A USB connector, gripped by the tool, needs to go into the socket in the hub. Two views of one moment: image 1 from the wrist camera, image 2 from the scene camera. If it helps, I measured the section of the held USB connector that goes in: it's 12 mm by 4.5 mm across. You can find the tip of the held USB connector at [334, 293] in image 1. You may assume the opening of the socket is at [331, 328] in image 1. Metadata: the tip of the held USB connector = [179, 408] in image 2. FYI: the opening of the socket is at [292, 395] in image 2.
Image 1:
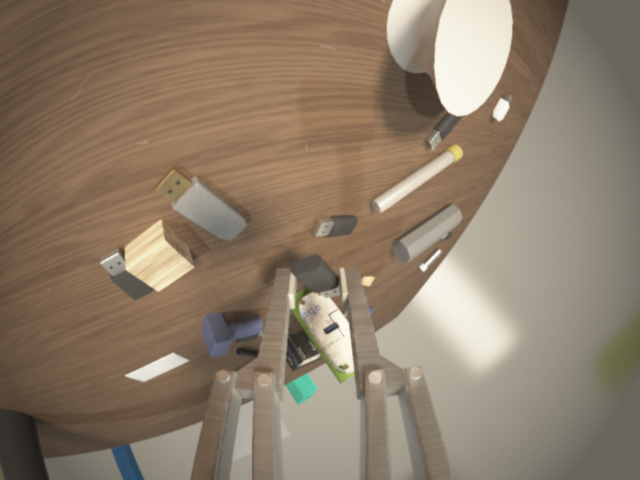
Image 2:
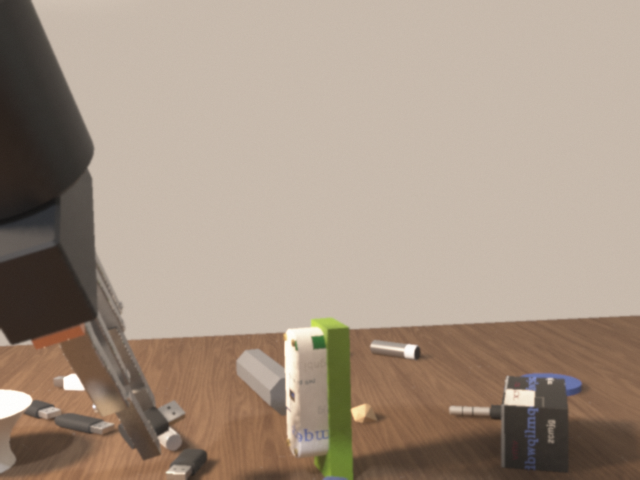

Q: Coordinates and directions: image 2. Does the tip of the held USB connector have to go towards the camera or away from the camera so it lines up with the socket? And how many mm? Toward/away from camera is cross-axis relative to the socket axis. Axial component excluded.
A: Towards, 1 mm

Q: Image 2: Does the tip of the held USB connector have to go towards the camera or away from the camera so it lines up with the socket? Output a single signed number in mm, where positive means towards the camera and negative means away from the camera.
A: 1

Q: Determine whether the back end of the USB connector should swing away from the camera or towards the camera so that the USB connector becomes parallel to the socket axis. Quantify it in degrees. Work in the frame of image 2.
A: Away, 17 deg

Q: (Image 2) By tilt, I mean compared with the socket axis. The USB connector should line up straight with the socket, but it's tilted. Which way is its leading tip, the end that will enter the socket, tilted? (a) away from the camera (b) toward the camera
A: a

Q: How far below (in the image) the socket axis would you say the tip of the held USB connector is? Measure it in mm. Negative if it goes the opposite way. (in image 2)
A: 1

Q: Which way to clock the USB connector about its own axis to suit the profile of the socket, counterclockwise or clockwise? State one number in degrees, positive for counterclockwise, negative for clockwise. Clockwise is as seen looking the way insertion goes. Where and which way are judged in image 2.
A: 31

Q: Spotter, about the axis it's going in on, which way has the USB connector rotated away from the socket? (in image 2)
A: Clockwise

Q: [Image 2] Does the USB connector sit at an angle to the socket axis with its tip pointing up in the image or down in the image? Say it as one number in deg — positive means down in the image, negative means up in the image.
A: -20

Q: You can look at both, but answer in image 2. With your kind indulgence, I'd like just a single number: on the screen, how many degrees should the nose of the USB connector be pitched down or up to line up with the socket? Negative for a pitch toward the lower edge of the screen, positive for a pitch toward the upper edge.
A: -20°

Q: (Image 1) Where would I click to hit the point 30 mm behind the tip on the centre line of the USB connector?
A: [309, 269]

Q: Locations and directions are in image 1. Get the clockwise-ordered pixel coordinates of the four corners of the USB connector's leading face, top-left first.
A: [325, 292], [343, 287], [344, 294], [325, 298]

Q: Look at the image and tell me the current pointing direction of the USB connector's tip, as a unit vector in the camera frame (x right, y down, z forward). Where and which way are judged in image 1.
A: [0.45, 0.56, 0.70]

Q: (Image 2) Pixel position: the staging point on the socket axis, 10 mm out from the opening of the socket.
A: [275, 397]

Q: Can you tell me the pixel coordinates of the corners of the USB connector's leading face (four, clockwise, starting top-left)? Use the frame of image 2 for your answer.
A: [174, 399], [185, 412], [185, 418], [174, 405]

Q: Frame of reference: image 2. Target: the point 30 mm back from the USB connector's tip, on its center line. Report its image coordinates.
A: [133, 433]

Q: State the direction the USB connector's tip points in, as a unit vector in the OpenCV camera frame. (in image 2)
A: [0.75, -0.32, 0.58]

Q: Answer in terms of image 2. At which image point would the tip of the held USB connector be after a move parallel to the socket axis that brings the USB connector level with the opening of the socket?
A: [291, 396]

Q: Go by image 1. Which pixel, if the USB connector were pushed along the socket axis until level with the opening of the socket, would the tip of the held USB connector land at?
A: [331, 327]
